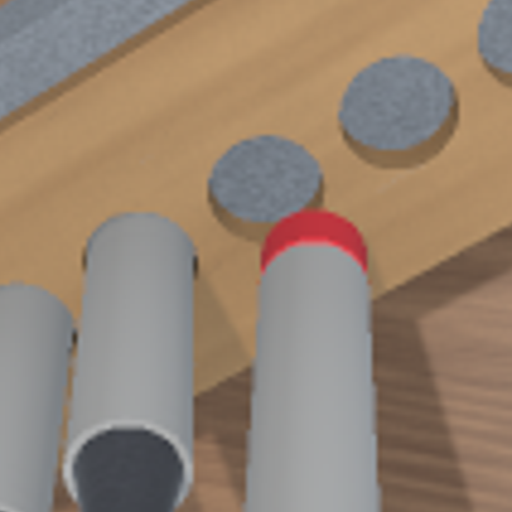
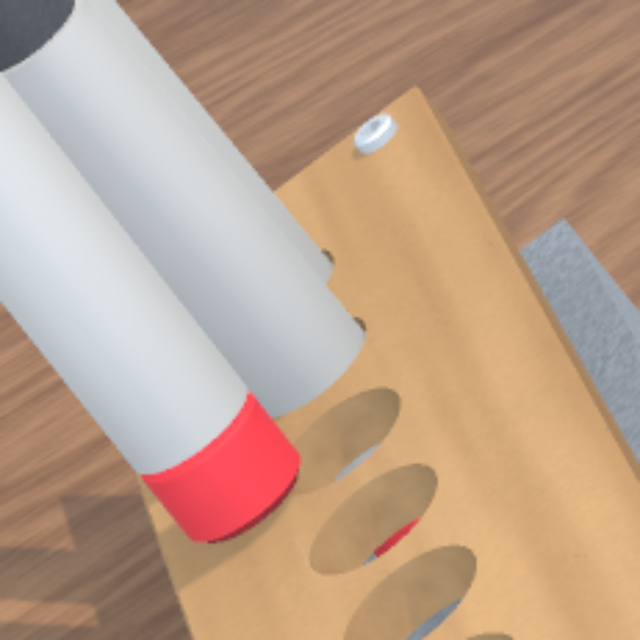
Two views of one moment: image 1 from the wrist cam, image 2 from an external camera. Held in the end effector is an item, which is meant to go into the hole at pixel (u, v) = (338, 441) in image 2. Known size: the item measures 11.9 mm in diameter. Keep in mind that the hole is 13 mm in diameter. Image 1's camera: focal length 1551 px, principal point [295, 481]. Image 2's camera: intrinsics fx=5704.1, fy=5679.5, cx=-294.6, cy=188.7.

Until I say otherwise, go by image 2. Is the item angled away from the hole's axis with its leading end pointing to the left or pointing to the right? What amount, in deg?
2 degrees left

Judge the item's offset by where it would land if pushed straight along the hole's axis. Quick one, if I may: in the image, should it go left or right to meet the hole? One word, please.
right

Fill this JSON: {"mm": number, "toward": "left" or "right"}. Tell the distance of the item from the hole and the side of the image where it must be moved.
{"mm": 9.3, "toward": "right"}

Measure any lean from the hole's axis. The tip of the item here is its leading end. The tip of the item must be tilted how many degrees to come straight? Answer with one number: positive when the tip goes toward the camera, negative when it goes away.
-3°

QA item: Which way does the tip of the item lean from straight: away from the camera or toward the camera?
The tip leans 3° toward the camera.
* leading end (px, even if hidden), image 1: [314, 253]
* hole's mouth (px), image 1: [266, 190]
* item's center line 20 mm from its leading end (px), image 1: [313, 346]
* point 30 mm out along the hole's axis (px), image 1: [278, 328]
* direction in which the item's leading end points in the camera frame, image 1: [0.01, -0.60, 0.80]
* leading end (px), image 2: [250, 503]
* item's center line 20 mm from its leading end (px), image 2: [113, 330]
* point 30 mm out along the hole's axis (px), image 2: [128, 189]
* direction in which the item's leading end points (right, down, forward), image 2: [0.61, 0.75, 0.25]
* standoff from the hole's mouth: 0.5 mm
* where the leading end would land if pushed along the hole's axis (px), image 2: [253, 507]
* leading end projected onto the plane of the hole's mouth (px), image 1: [313, 251]
